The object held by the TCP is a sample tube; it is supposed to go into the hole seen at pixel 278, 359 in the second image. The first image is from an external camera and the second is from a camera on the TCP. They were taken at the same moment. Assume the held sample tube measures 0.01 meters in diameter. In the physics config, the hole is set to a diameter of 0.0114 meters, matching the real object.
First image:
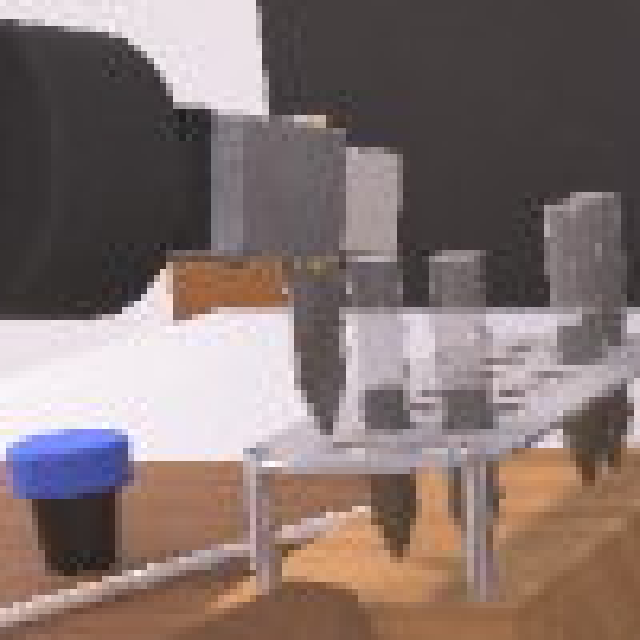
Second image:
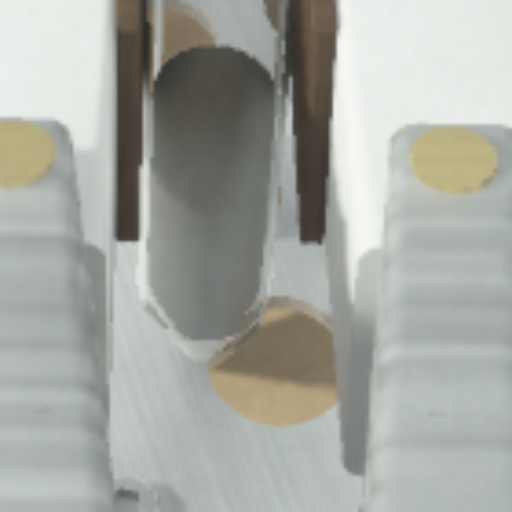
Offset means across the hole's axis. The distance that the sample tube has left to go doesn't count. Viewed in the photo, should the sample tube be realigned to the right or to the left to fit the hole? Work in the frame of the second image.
Right
